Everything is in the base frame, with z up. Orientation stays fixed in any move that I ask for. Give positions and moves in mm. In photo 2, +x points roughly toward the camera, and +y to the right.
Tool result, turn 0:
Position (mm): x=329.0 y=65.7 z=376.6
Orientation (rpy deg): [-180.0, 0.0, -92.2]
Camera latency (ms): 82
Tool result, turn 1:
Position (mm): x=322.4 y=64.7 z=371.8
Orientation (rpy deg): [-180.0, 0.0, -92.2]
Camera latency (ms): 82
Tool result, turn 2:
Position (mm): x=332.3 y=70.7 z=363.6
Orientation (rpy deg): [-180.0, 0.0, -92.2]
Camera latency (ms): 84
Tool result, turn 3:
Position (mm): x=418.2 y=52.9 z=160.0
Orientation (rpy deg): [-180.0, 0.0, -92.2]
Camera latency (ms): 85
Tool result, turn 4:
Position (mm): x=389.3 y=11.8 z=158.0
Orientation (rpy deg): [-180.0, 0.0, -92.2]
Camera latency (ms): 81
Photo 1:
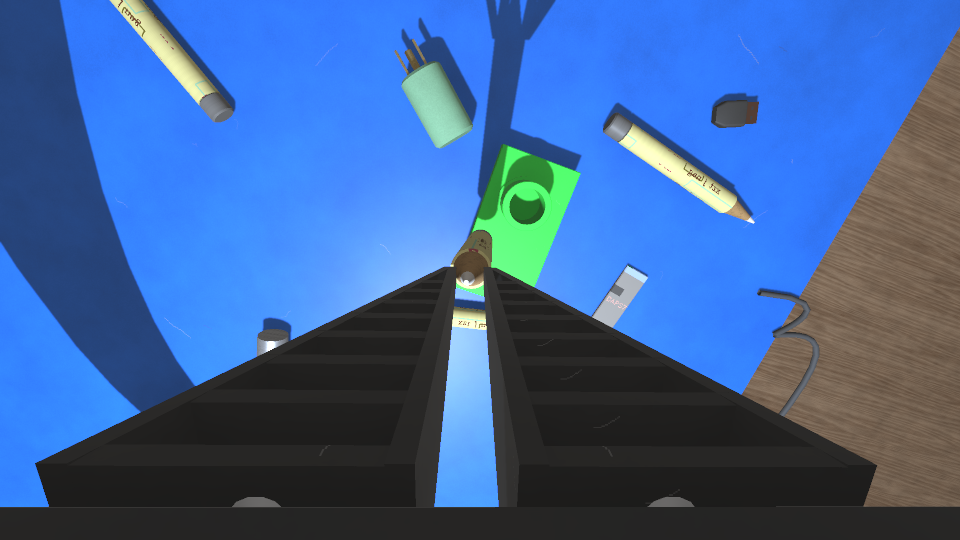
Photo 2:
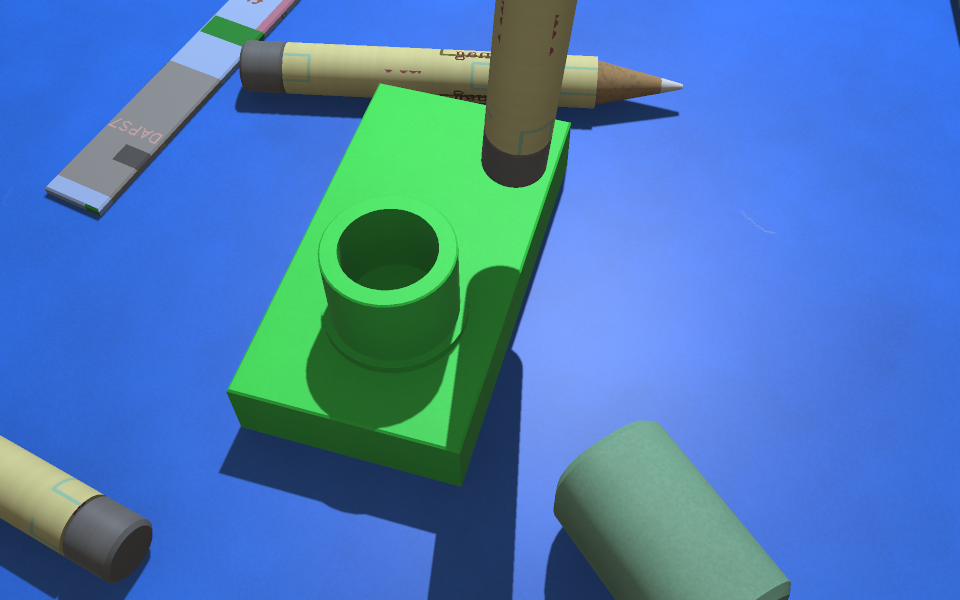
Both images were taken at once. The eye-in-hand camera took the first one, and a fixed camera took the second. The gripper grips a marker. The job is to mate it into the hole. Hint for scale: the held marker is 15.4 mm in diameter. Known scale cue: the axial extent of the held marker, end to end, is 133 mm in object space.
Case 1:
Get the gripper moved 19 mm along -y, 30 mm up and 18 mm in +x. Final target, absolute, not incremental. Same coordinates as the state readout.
x=407.3 y=-7.2 z=188.0
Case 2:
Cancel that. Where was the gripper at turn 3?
x=418.2 y=52.9 z=160.0
